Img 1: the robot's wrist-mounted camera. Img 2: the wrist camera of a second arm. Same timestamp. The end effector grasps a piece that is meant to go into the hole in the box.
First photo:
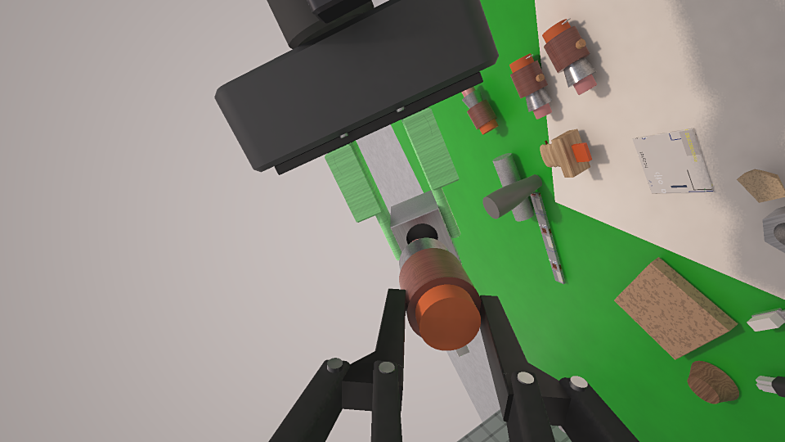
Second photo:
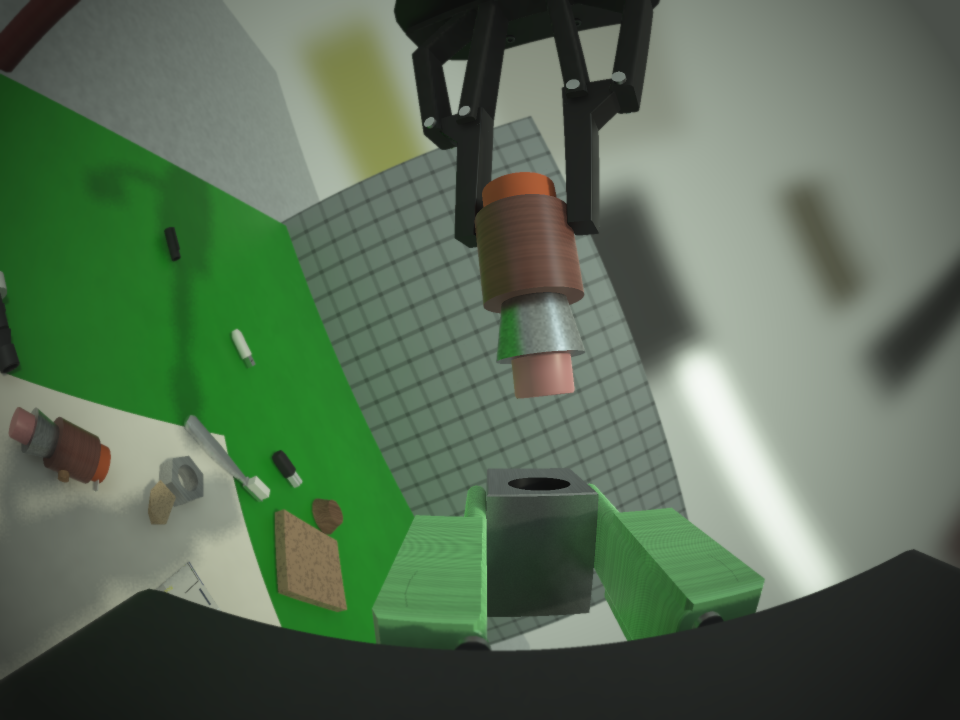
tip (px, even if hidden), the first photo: (421, 252)
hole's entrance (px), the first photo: (422, 238)
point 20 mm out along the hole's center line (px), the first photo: (424, 253)
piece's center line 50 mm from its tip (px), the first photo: (441, 304)
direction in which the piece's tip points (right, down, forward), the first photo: [-0.10, -0.34, 0.93]
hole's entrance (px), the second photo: (539, 483)
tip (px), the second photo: (545, 395)
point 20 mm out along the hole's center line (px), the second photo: (540, 416)
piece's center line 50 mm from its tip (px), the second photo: (524, 231)
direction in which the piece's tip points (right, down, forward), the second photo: [0.10, 0.99, -0.12]
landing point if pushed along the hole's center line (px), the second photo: (543, 486)
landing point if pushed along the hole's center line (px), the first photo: (418, 233)
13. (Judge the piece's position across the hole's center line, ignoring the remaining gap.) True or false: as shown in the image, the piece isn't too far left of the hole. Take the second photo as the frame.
True
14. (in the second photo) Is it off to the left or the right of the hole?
right
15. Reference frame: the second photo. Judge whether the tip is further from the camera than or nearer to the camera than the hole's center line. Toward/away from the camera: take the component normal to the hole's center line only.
nearer
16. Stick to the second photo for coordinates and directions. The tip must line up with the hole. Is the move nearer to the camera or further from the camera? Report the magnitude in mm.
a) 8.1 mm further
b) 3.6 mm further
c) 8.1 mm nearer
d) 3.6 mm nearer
b
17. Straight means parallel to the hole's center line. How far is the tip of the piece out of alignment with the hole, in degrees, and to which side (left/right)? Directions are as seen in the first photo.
6 degrees, left
